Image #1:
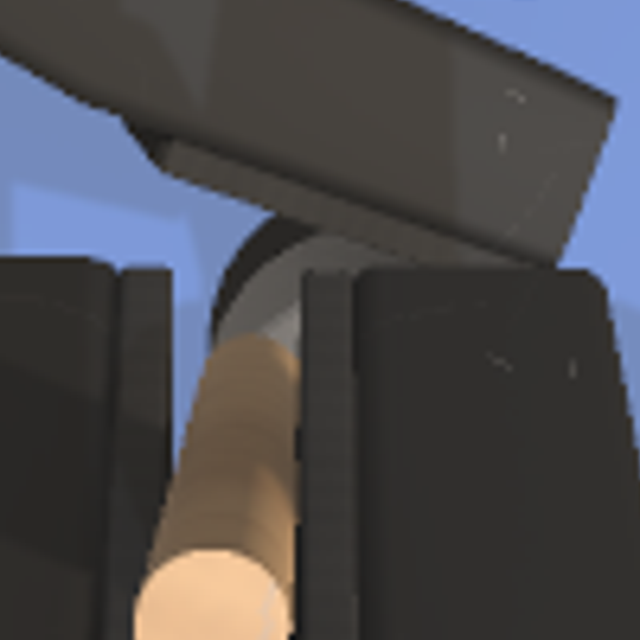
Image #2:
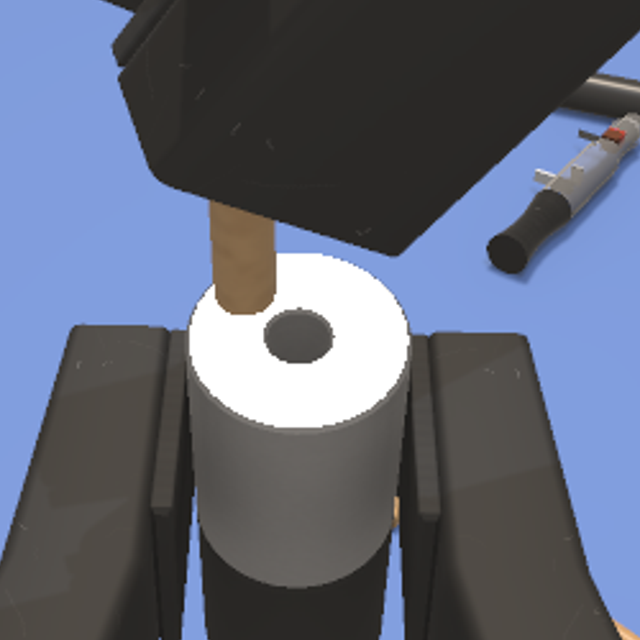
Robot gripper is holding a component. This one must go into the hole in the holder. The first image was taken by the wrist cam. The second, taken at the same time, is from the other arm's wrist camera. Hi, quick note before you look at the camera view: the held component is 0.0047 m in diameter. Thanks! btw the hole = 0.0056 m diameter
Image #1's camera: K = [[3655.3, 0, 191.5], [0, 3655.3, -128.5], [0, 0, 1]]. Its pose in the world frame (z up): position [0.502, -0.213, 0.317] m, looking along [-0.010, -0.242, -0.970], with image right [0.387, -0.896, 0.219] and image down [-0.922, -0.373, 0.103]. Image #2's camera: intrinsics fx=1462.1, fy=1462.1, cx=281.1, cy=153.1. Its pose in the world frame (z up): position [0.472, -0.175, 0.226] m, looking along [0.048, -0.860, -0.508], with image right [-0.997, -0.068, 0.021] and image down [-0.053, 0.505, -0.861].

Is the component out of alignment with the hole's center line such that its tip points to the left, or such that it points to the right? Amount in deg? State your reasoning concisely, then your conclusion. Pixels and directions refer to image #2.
Tip at [244, 291]
10 mm back along its center line: [242, 203]
If it were straight, that would be at [242, 200]
The difference has a component of 0.6 px to the left
At about 14.31 px/mm, that's 0.6 / 14.31 = 0.0 mm
Its tail end leans asin(0.0 / 10) = 0° that way
Answer: 0°

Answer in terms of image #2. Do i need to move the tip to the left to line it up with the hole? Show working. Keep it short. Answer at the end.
Tip at [244, 291], hole at [298, 335]
Gap along the axis ≈ 17.2 mm
Pushed straight in, it lands at [247, 423]
Its miss has a component of 51.0 px to the left
Scale that way ≈ 11.71 px/mm
Offset = 51.0 / 11.71 = 4.4 mm
Answer: No

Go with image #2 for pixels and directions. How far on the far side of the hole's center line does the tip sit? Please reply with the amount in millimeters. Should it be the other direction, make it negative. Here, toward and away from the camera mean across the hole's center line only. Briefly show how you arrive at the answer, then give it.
Tip at [244, 291], hole at [298, 335]
Gap along the axis ≈ 17.2 mm
Pushed straight in, it lands at [247, 423]
Its miss has a component of 87.8 px nearer to the camera
Scale that way ≈ 9.58 px/mm
Offset = 87.8 / 9.58 = 9.2 mm
Answer: -9.2
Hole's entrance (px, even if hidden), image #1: [399, 477]
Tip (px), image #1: [251, 386]
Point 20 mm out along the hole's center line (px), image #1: [418, 555]
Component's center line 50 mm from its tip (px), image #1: [216, 600]
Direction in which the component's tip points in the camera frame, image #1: [0.04, 0.01, 1.00]
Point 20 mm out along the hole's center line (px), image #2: [301, 177]
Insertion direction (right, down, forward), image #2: [0.00, 0.71, 0.71]
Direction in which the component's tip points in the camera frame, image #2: [0.00, 0.69, 0.73]
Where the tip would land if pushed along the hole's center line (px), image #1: [250, 335]
